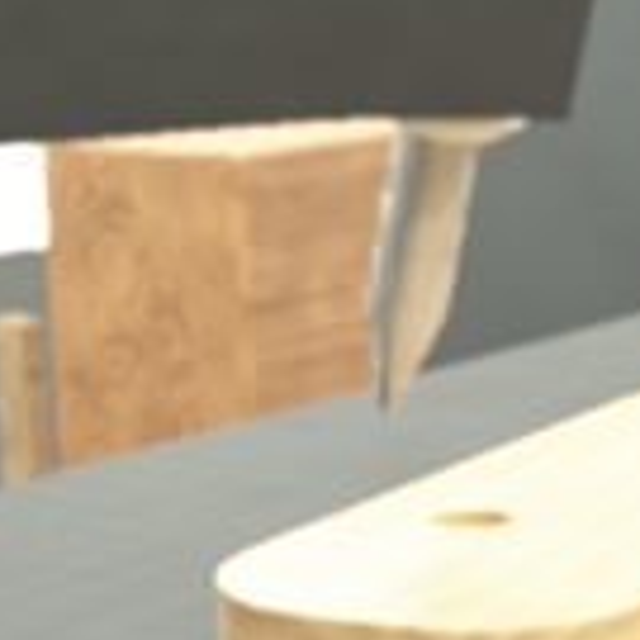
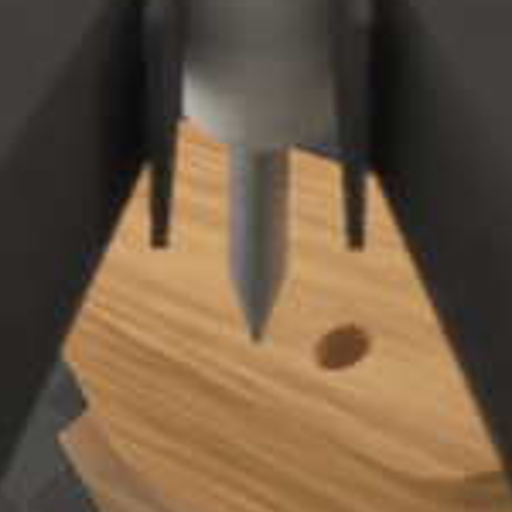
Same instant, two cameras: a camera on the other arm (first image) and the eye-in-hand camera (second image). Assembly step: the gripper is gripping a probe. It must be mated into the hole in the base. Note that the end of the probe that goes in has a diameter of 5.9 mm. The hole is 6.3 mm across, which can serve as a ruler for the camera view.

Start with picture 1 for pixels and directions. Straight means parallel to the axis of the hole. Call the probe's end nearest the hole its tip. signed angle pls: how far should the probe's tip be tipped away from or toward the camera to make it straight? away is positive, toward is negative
-18°
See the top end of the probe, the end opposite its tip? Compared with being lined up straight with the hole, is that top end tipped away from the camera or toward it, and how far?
Toward the camera, 18 degrees.
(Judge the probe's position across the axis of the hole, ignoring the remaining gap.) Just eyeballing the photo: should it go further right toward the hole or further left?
It should go further right.
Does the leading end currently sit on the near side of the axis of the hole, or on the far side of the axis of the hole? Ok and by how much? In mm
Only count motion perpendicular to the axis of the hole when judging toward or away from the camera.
5 mm to the far side
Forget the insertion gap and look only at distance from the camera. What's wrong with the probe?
Too far from the camera.
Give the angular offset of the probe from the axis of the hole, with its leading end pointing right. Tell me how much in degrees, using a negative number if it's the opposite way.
-11
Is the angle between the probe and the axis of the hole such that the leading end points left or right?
Left
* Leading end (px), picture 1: (386, 410)
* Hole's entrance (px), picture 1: (470, 518)
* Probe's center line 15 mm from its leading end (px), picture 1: (420, 228)
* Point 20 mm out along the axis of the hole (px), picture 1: (464, 244)
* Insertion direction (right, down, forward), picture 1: [0.02, 0.95, 0.32]
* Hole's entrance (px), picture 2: (341, 347)
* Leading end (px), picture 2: (256, 342)
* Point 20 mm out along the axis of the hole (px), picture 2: (274, 196)
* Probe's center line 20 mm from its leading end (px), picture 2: (258, 163)
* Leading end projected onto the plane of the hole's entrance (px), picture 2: (281, 394)
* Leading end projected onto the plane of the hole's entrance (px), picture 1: (389, 505)
